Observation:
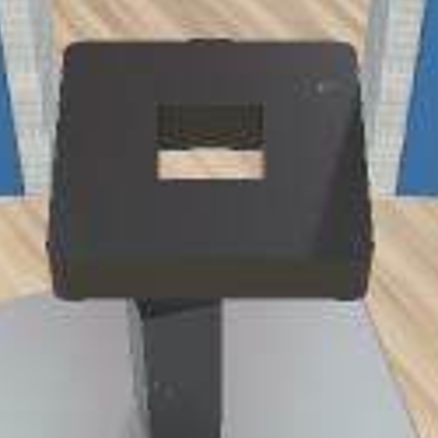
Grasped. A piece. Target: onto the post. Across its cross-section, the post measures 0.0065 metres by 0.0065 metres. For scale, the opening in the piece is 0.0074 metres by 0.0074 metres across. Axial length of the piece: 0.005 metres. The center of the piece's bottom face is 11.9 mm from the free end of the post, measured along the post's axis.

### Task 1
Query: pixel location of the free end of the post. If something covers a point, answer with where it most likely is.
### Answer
(171, 280)

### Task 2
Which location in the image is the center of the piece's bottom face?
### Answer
(210, 185)

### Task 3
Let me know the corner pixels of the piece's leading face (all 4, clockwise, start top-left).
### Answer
(69, 86), (351, 86), (368, 303), (51, 303)

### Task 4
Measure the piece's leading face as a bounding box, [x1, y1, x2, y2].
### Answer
[51, 86, 368, 303]

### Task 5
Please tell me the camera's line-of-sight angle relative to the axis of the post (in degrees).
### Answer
39°

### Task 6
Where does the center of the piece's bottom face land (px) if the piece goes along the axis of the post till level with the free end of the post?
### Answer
(210, 285)

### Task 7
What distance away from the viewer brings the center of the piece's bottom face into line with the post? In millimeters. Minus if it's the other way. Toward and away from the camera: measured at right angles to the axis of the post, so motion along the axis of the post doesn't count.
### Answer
1

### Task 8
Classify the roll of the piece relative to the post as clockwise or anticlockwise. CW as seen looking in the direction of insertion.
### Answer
clockwise

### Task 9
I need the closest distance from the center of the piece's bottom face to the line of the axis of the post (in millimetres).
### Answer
3 mm
